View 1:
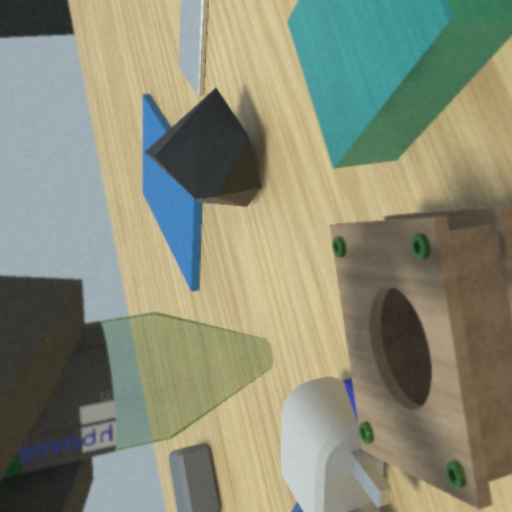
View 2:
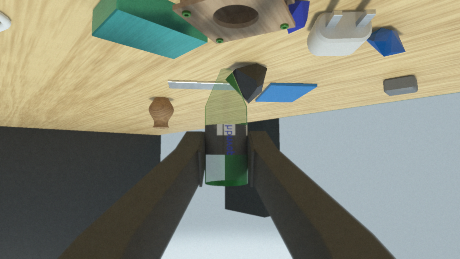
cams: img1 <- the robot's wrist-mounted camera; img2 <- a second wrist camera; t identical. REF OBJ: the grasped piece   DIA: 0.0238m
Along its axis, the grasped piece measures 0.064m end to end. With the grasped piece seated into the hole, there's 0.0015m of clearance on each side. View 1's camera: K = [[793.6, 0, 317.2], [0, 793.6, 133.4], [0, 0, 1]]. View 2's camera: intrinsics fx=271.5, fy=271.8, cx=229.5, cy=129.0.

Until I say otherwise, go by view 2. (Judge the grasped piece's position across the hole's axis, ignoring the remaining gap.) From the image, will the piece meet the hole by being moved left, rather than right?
No
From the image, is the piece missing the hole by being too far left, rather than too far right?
Yes
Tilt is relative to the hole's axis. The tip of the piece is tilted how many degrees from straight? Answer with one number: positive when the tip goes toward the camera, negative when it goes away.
+3°
